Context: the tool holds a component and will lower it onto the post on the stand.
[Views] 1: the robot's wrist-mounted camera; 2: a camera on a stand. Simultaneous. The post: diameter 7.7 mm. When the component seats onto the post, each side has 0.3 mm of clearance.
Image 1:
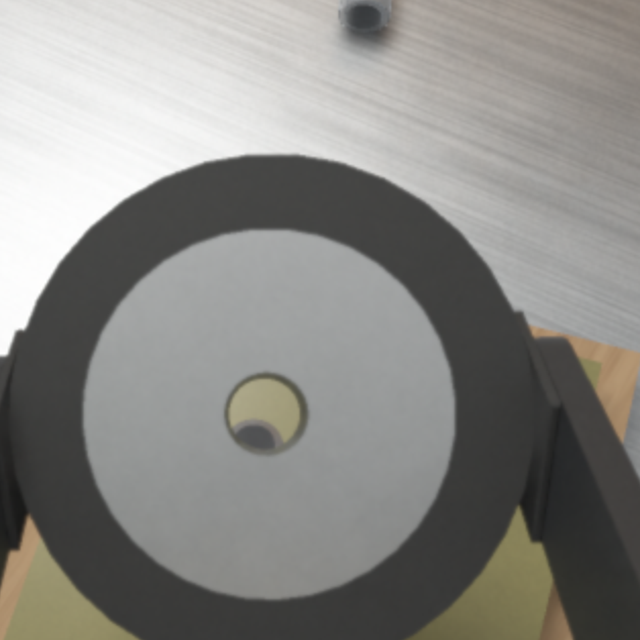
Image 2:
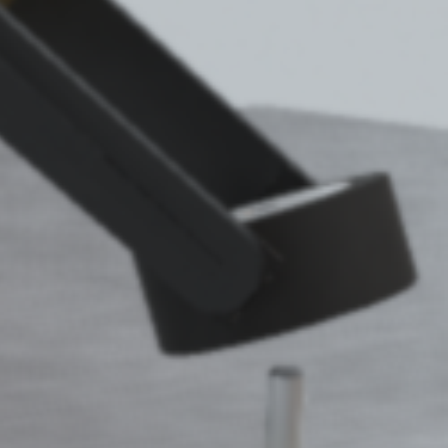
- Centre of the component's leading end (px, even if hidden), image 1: [264, 414]
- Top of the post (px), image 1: [253, 445]
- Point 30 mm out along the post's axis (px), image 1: [247, 359]
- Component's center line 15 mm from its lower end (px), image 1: [265, 414]
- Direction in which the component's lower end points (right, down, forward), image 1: [0.10, 0.00, 1.00]
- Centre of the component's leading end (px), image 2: [290, 317]
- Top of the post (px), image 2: [287, 368]
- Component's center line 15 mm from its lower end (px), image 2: [268, 243]
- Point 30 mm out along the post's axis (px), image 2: [292, 215]
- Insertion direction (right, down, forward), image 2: [-0.03, 0.98, 0.20]
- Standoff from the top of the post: 1.0 cm
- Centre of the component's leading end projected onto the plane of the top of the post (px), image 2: [288, 369]
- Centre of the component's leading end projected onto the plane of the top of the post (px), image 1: [265, 439]

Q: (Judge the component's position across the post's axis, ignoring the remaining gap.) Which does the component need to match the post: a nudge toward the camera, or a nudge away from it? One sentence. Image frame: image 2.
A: It needs a nudge away from the camera.

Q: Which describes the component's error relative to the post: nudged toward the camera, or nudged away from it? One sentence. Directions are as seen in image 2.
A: It's nudged toward the camera.

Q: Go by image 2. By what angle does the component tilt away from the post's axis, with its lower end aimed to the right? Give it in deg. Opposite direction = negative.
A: +18.0

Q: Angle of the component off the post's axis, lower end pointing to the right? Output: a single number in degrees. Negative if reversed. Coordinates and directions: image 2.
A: +18.0

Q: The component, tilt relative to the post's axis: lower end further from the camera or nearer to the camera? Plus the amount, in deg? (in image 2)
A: 4.4° nearer

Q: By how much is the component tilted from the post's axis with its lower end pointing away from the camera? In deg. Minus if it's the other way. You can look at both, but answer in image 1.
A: +18.6
